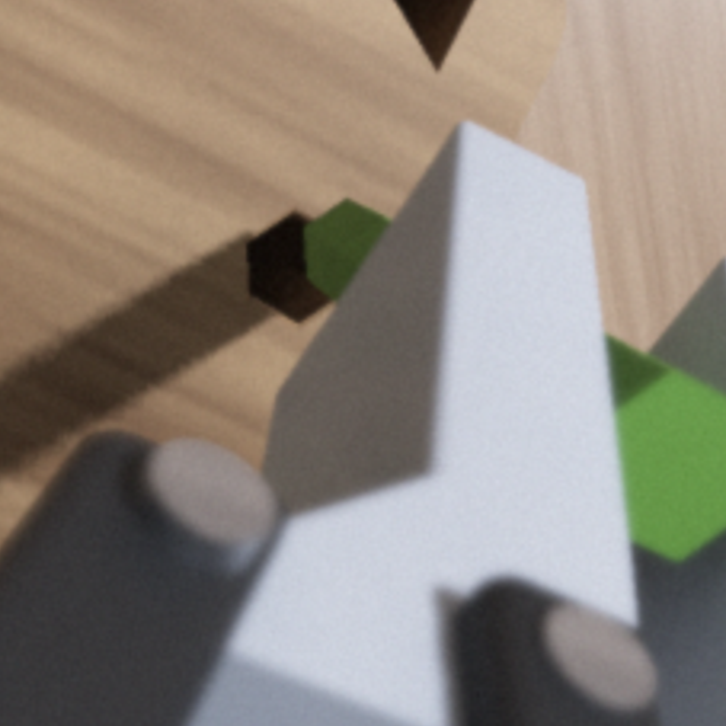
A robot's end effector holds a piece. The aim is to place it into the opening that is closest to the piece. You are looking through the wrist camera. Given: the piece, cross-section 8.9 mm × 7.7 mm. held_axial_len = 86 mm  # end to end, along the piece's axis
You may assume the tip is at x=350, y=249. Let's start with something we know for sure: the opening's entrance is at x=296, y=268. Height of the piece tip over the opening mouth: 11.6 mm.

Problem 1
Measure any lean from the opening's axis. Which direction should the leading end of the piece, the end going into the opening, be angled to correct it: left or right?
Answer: left

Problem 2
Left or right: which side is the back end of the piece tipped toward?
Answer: Left

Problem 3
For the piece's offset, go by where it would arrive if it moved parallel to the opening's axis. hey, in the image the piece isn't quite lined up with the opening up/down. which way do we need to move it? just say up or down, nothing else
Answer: down

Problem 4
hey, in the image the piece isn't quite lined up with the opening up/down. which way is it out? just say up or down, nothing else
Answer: up

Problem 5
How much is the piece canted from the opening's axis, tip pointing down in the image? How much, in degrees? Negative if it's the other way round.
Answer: -1
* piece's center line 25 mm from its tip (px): x=408, y=287
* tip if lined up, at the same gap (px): x=323, y=282
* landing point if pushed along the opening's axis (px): x=321, y=237
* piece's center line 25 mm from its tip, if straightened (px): x=424, y=279
